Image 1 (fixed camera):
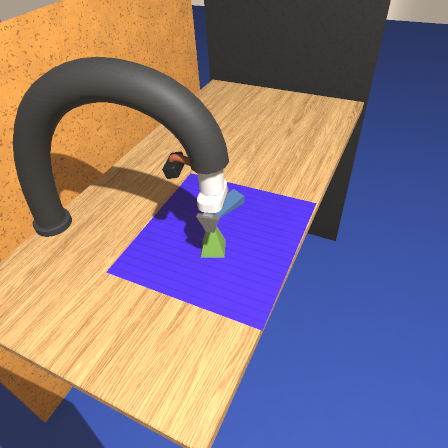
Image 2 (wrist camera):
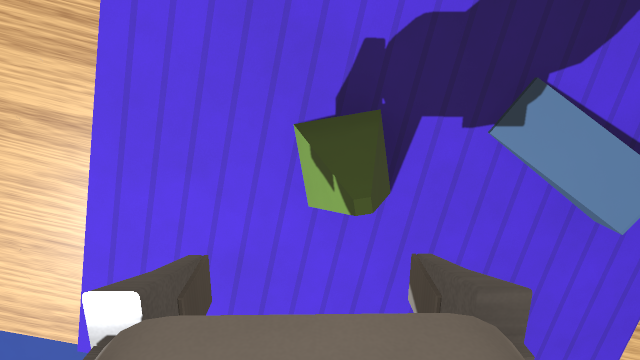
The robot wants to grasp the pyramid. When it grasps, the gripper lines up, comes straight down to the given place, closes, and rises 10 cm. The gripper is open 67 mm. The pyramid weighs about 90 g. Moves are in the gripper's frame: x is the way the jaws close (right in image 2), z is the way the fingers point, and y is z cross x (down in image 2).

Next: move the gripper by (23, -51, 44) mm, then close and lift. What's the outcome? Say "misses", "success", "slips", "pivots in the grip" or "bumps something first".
misses

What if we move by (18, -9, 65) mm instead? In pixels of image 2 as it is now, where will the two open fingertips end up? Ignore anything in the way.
(280, 194) and (413, 194)

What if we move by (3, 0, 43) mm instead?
(242, 228) and (390, 227)

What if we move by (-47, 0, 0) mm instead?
(68, 279) and (271, 277)

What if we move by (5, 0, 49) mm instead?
(248, 223) and (391, 222)
